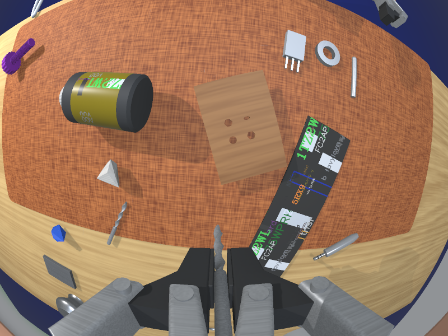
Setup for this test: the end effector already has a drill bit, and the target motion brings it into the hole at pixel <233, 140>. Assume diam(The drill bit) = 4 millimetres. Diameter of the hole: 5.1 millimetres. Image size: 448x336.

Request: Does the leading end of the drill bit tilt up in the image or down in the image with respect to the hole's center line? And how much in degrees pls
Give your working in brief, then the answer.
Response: Leading end at [217, 228]
50 mm back along its center line: [222, 322]
If it were straight, that would be at [219, 324]
The difference has a component of 1.8 px up in the image
At about 1.94 px/mm, that's 1.8 / 1.94 = 0.9 mm
Its tail end leans asin(0.9 / 50) = 1° that way, so its leading end points down in the image
Answer: Down, 1°
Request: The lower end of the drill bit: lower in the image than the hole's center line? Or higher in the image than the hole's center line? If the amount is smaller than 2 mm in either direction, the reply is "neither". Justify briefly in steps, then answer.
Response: Leading end at [217, 228], hole at [233, 140]
Gap along the axis ≈ 50.6 mm
Pushed straight in, it lands at [217, 192]
Its miss has a component of 52.7 px down in the image
Scale that way ≈ 1.43 px/mm
Offset = 52.7 / 1.43 = 36.9 mm
Answer: Lower
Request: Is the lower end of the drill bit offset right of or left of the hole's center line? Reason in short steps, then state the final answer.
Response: Leading end at [217, 228], hole at [233, 140]
Gap along the axis ≈ 50.6 mm
Pushed straight in, it lands at [217, 192]
Its miss has a component of 15.4 px left
Scale that way ≈ 1.46 px/mm
Offset = 15.4 / 1.46 = 10.5 mm
Answer: Left
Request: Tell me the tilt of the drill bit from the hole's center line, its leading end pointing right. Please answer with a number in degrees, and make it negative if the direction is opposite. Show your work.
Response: Leading end at [217, 228]
50 mm back along its center line: [222, 322]
If it were straight, that would be at [219, 324]
The difference has a component of 3.2 px right
At about 4.2 px/mm, that's 3.2 / 4.2 = 0.8 mm
Its tail end leans asin(0.8 / 50) = 1° that way, so its leading end points left
Answer: -1
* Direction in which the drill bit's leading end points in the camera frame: [-0.04, -0.17, 0.98]
